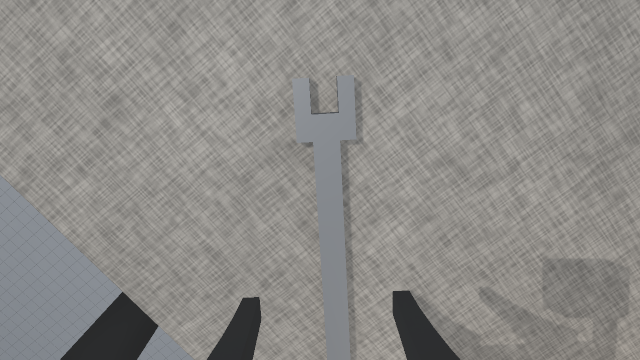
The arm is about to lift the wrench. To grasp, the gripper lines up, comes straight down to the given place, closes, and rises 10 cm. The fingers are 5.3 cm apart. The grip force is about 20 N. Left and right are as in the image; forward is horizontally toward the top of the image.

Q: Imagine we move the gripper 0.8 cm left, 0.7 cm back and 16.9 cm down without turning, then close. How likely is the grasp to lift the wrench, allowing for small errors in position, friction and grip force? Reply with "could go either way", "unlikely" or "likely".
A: could go either way
